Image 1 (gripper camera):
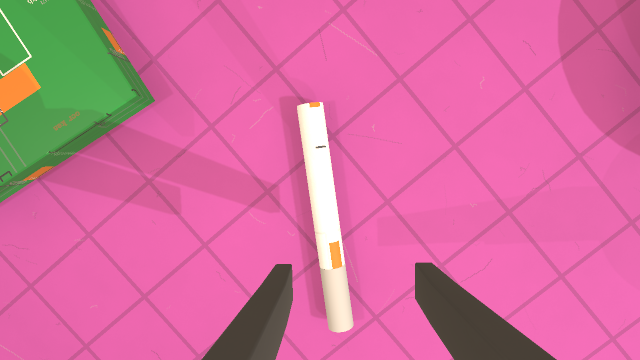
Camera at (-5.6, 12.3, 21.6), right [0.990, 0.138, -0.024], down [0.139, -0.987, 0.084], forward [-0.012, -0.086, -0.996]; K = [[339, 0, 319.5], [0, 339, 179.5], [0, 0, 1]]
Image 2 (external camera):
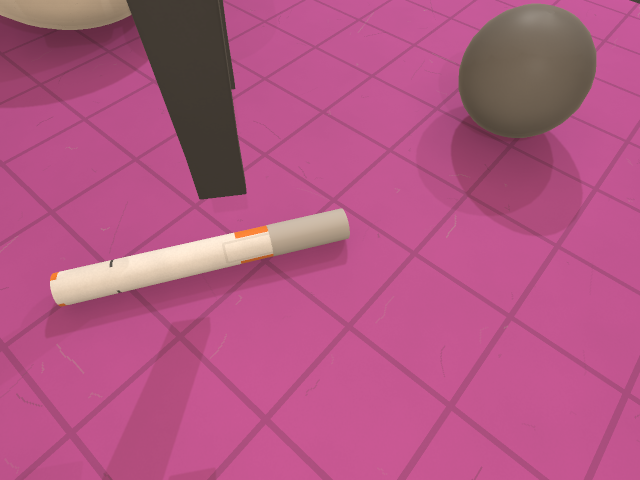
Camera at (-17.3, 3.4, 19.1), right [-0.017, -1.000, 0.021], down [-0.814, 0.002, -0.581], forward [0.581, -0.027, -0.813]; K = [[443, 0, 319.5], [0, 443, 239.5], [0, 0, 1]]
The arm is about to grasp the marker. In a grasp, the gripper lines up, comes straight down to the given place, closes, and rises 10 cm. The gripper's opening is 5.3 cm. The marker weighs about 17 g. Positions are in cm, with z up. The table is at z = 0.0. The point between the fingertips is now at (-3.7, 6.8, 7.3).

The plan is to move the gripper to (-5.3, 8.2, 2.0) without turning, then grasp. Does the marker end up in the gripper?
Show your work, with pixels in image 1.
Open fingertips: (278, 222) and (369, 221)
Their height above the table: 2.0 cm
Way in: clear.
Between the pads: nothing. They close 0.4 cm short of it.
Answer: No.

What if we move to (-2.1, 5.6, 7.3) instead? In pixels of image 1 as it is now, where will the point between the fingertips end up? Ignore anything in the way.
(385, 313)

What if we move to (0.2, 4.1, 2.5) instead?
(407, 305)
